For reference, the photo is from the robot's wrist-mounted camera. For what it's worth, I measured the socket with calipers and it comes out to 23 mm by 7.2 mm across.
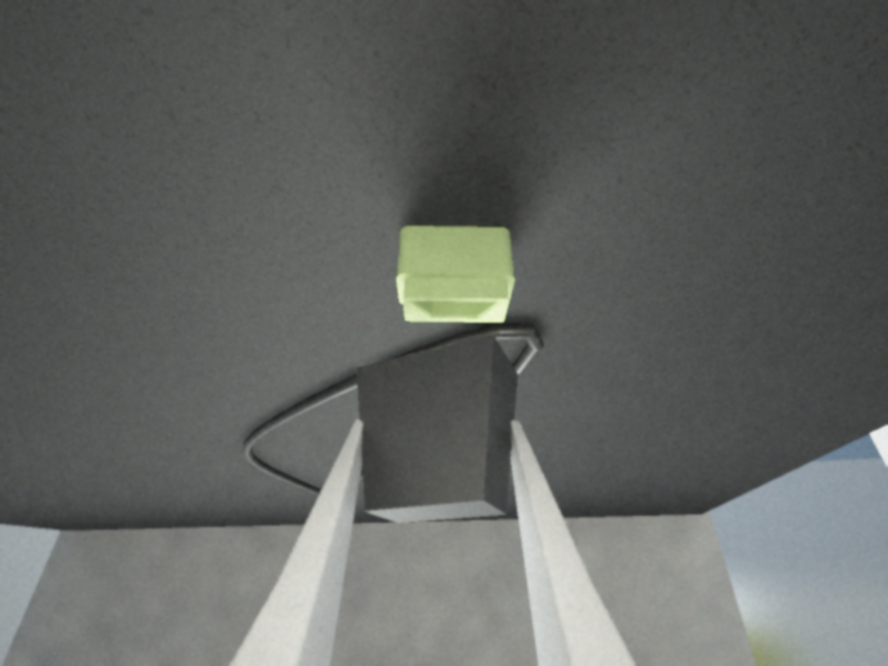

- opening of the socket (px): [455, 310]
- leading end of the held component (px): [438, 352]
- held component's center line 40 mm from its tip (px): [436, 512]
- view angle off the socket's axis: 55.9 degrees
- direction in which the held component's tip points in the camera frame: [0.01, -0.83, 0.56]
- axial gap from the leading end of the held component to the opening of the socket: 11.6 mm
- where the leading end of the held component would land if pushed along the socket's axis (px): [439, 316]
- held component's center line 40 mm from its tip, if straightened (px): [436, 513]

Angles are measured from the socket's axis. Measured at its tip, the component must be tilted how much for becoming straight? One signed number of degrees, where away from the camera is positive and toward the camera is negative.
-3.0°

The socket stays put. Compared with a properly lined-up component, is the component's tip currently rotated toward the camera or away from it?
The tip is rotated 3.0° away from the camera.

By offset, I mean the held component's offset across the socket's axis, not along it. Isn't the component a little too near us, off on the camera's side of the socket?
No

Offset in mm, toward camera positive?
-3.0 mm

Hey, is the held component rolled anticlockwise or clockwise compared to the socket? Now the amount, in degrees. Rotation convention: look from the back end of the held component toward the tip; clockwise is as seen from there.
anticlockwise, 25.2 degrees

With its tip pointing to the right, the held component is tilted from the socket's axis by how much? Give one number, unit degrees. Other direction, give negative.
0.0
